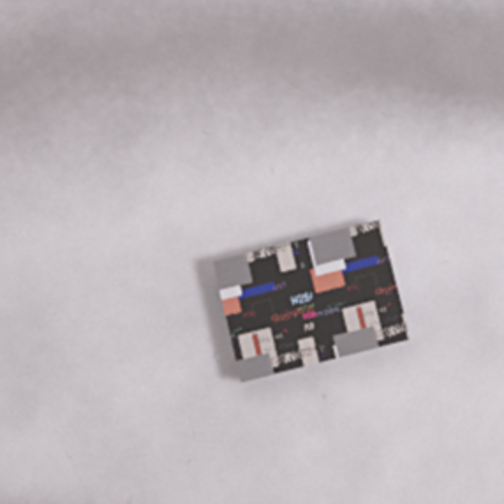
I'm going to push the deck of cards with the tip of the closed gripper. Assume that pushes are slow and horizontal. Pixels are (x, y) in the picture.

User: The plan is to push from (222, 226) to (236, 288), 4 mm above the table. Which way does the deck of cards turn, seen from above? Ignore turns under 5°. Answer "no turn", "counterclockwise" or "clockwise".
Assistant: counterclockwise
